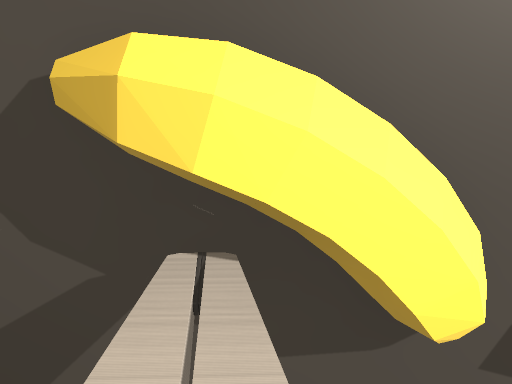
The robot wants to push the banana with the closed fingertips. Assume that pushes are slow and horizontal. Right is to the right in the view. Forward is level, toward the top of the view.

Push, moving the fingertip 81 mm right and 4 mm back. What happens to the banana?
It slides, and turns counterclockwise by about 25° (seen from above).

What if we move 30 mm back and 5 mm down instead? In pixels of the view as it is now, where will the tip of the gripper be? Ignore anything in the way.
(209, 329)

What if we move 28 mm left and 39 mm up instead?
(31, 381)
